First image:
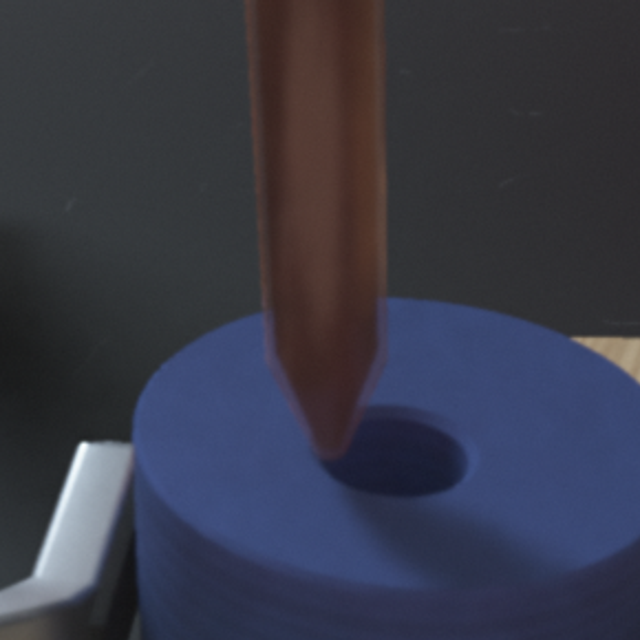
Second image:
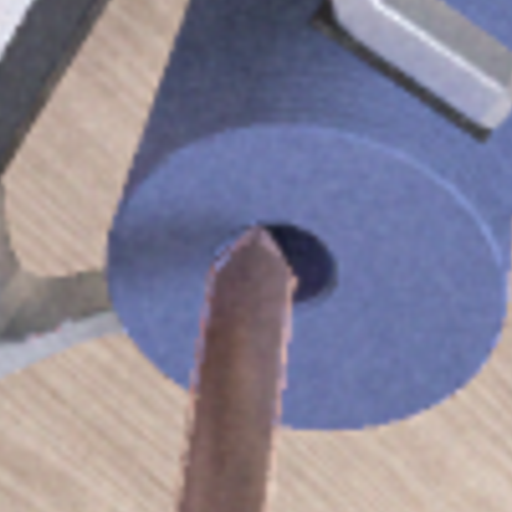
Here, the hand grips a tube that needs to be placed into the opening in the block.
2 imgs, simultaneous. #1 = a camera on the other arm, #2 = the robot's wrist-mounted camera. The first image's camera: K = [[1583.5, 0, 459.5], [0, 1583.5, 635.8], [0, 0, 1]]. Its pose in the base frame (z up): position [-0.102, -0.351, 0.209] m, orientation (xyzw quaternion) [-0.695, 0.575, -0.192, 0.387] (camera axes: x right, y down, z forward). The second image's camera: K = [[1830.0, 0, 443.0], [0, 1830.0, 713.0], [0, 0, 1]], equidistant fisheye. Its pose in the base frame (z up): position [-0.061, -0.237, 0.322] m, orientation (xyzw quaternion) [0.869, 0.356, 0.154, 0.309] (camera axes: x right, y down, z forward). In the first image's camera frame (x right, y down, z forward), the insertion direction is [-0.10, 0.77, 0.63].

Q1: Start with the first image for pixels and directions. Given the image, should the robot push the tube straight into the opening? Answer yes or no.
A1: No. Tilt the tube's tail end 4° right and 3° closer to the camera, pivoting on its tip. Shift the tube 5 mm right and 4 mm farther from the camera. Then push it straight in.
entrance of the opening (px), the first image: [394, 449]
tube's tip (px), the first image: [330, 452]
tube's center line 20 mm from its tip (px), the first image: [321, 196]
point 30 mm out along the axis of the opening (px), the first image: [426, 69]
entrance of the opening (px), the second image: [277, 269]
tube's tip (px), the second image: [257, 234]
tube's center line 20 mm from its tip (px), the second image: [240, 357]
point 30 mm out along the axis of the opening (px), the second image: [233, 468]
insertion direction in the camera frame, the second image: [0.08, -0.81, 0.58]
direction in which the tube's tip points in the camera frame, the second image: [0.00, -0.79, 0.62]
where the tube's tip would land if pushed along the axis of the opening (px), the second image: [260, 222]
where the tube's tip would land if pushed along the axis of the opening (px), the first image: [328, 475]
